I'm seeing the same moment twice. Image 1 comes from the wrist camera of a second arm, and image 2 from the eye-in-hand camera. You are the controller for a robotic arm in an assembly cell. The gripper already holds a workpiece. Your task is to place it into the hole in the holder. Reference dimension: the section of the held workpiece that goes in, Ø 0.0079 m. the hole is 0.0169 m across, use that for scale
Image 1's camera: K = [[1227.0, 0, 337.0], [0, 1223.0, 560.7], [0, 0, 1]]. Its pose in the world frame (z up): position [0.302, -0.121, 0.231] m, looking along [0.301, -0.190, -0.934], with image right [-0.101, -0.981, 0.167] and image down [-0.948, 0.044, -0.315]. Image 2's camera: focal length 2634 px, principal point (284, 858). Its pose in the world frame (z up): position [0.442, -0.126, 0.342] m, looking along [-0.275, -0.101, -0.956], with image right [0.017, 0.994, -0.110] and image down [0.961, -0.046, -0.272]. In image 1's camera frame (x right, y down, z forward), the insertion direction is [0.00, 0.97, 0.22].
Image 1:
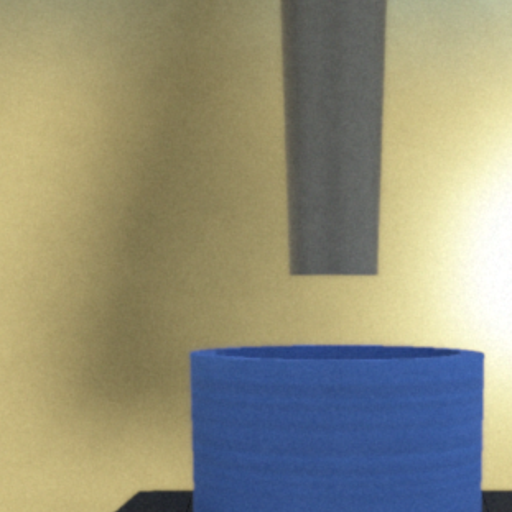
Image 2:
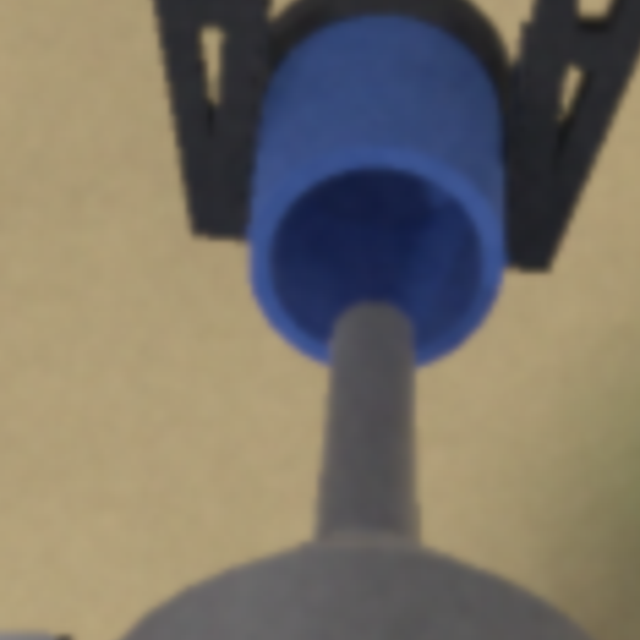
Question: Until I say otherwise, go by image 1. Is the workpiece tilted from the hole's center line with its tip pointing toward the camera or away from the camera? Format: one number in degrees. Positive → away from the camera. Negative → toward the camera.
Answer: 0
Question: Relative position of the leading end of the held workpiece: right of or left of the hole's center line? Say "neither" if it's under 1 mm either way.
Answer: neither
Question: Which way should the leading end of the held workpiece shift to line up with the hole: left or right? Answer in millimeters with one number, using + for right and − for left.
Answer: 0
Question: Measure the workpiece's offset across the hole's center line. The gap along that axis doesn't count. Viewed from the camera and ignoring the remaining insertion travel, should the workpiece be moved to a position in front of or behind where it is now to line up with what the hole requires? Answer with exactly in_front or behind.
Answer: in_front
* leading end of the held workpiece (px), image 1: (333, 275)
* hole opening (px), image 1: (337, 352)
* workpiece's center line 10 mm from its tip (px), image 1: (333, 125)
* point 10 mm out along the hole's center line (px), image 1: (337, 200)
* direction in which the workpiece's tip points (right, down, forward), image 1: [0.00, 0.97, 0.22]
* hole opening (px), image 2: (375, 264)
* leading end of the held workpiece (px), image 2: (373, 338)
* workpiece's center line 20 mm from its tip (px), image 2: (368, 487)
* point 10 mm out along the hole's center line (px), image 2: (373, 333)
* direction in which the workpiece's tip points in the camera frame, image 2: [0.04, -0.68, 0.73]
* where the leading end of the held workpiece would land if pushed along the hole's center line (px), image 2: (374, 303)
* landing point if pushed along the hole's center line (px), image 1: (333, 349)
